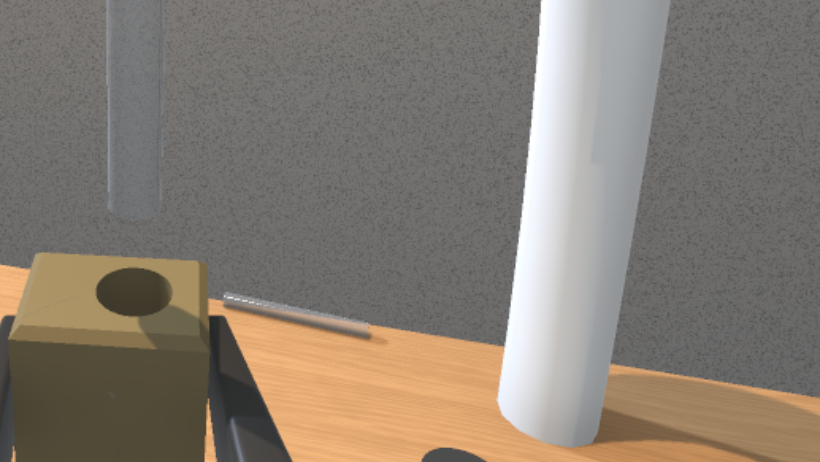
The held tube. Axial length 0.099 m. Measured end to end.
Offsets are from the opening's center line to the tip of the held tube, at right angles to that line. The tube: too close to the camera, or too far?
Too close
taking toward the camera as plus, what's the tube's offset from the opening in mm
+4 mm
